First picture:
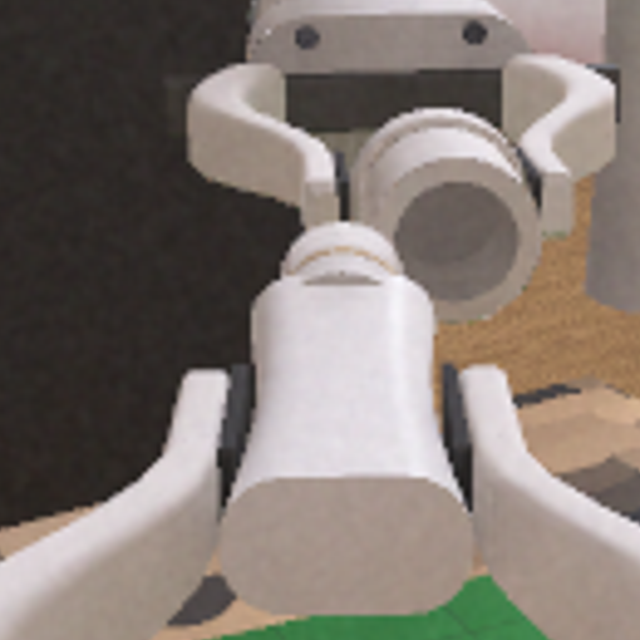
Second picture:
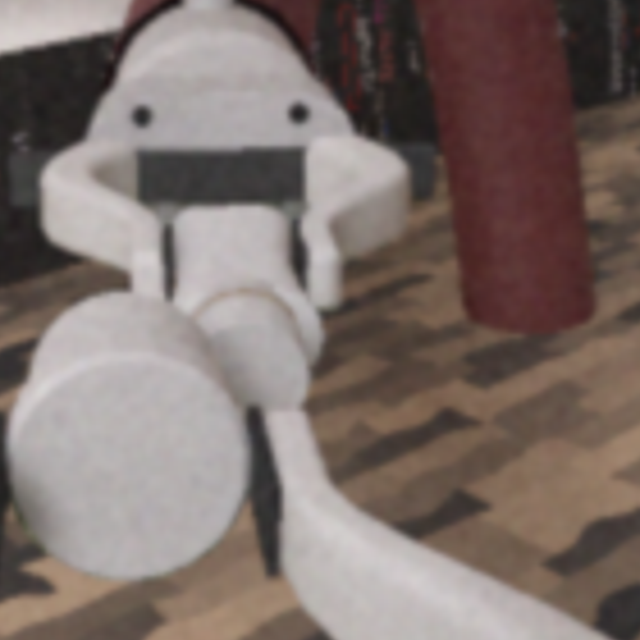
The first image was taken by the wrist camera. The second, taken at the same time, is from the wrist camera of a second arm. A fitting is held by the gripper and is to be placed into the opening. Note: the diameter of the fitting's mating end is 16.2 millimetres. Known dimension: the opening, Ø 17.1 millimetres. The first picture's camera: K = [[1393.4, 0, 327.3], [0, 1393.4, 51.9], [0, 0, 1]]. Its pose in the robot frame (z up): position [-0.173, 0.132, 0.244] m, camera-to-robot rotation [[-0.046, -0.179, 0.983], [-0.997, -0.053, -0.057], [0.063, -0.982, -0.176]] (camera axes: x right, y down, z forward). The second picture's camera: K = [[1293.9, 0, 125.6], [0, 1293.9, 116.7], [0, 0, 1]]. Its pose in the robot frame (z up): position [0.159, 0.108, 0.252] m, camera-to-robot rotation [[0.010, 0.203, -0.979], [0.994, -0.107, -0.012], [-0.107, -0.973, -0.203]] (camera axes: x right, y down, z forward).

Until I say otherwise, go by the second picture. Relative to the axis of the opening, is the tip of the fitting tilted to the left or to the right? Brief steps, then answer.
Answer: Tip at [248, 378]
50 mm back along its center line: [233, 265]
If it were straight, that would be at [217, 259]
The difference has a component of 14.3 px to the right
At about 5.96 px/mm, that's 14.3 / 5.96 = 2.4 mm
Its back end leans asin(2.4 / 50) = 3° that way, so its tip points to the left
Final answer: left

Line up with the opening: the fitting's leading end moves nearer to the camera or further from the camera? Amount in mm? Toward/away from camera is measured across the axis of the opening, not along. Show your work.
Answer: The second picture: tip at [248, 378], opening at [126, 381]
The first picture: tip at [342, 278], opening at [456, 242]
Let g be the gap along the axis, d the offset away from the second picture's camera, and s the offset to the right in the second picture
s ≈ 15.5 mm
In the second picture it looks 0.0 mm out along the axis: 0.39 g - 0.91 d + 0.11 s = 0.0
In the first picture it looks -1.5 mm out along the axis: 0.34 g + 0.82 d - 0.46 s = -1.5
Solving: g = 5.9 mm, d = 4.4 mm
Final answer: 4.4 mm nearer

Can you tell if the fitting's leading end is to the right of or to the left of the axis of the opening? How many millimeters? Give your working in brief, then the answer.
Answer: Tip at [248, 378], opening at [126, 381]
Gap along the axis ≈ 5.9 mm
Pushed straight in, it lands at [253, 397]
Its miss has a component of 123.8 px to the right
Scale that way ≈ 7.98 px/mm
Offset = 123.8 / 7.98 = 15.5 mm
Final answer: 15.5 mm right

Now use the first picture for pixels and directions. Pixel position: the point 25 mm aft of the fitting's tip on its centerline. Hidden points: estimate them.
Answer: [343, 358]

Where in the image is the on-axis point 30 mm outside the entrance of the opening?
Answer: [492, 324]

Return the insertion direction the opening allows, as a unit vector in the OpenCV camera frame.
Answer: [-0.05, -0.18, 0.98]

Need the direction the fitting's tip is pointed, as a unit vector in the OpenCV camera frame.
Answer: [0.00, -0.20, 0.98]

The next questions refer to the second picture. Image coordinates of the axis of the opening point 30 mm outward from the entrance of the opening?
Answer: [124, 300]

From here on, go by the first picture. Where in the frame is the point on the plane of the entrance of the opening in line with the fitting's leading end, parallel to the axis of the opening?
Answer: [339, 264]

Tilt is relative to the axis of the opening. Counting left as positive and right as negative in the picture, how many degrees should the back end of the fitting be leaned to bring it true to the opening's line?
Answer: -3°

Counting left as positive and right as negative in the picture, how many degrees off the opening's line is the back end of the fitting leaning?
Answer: 3°
